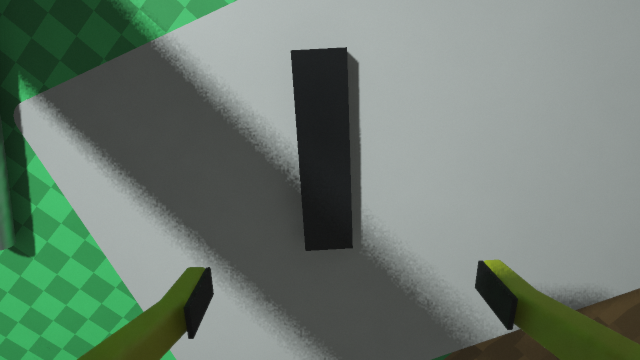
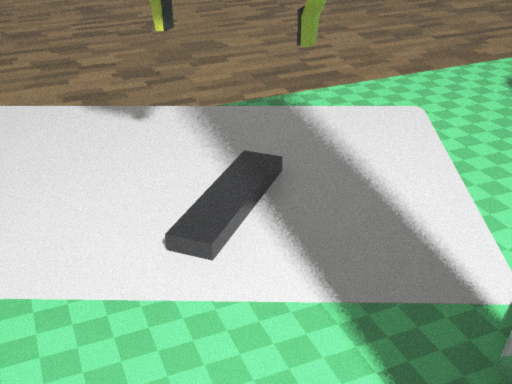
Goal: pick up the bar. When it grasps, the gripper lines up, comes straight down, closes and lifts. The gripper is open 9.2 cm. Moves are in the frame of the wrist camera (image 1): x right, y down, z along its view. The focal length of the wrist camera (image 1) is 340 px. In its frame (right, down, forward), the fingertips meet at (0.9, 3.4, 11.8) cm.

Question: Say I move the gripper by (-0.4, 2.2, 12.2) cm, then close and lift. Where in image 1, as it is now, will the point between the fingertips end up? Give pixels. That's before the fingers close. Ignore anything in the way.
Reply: (326, 259)

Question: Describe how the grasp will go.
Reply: The fingers miss it, and close on air.

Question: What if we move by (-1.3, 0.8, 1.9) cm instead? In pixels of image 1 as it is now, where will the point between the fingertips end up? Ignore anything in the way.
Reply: (309, 282)

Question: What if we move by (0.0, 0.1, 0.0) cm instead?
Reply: (345, 281)
